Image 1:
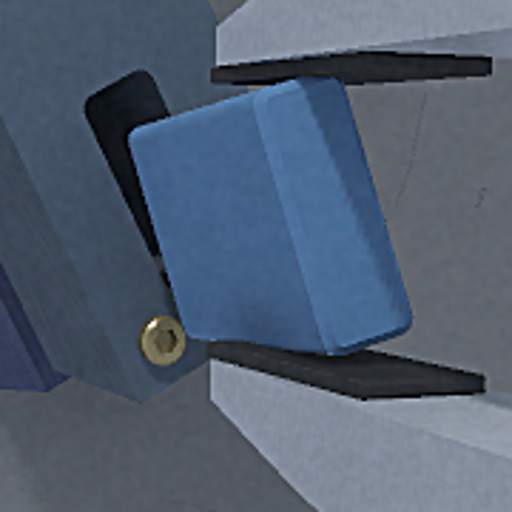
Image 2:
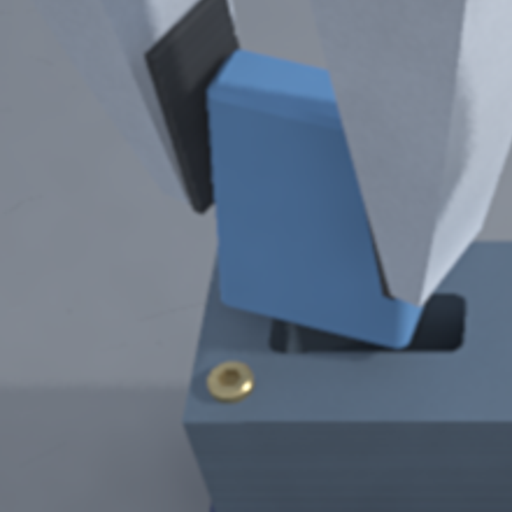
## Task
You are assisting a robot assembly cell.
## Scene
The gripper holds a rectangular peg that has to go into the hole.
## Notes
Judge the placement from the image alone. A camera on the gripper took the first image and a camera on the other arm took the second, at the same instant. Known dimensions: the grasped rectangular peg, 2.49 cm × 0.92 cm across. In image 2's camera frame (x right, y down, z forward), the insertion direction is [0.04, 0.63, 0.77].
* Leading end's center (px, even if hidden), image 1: [190, 225]
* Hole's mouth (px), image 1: [158, 180]
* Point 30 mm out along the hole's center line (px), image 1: [302, 189]
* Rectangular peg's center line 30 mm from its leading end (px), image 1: [307, 214]
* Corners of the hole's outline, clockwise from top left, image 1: [78, 102], [146, 63], [235, 255], [170, 296]
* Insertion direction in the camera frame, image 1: [-0.33, -0.02, 0.94]
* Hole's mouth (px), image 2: [368, 323]
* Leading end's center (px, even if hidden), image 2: [322, 305]
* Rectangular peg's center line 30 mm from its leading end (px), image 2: [322, 131]
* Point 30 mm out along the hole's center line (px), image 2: [335, 163]
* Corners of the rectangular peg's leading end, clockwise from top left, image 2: [247, 264], [417, 306], [400, 348], [226, 304]
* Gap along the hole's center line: 3.4 mm
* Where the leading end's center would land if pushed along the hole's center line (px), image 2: [326, 321]
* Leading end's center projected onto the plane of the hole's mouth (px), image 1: [176, 223]
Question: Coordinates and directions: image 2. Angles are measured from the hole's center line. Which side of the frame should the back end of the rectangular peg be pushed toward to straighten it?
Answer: Left
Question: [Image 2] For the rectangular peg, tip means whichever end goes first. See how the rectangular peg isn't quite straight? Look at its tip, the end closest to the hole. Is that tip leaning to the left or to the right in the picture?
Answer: Left
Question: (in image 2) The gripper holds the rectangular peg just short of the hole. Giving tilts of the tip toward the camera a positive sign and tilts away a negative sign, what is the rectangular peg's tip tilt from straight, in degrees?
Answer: +1.5°
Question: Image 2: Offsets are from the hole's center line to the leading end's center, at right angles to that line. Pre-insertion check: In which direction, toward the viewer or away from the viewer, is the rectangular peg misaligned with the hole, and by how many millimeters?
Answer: Away from the viewer, 1.8 mm
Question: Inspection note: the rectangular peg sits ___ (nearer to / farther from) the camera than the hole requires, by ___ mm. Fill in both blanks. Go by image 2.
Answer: Farther from, 1.8 mm
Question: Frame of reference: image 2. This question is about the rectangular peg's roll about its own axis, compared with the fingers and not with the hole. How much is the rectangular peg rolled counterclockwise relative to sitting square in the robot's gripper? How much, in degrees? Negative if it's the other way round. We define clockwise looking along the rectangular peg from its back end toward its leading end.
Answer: 16.7
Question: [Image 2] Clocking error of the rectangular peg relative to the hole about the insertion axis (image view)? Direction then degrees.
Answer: CW 12.2 deg
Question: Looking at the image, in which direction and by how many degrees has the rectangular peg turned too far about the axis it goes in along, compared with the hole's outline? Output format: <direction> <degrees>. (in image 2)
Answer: clockwise 12.2
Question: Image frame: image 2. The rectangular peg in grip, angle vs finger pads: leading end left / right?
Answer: Left
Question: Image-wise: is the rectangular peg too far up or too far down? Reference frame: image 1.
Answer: Too far down
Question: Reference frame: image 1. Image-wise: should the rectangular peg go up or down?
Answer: Up
